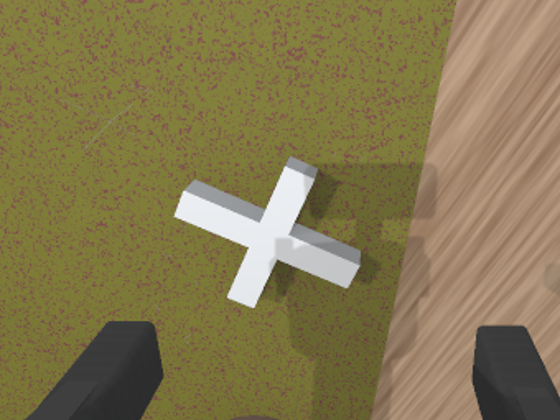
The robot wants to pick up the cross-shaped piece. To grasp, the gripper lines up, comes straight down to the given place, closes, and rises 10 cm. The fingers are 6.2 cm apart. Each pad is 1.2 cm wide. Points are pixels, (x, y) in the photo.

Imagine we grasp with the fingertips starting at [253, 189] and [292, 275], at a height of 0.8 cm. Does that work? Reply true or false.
true
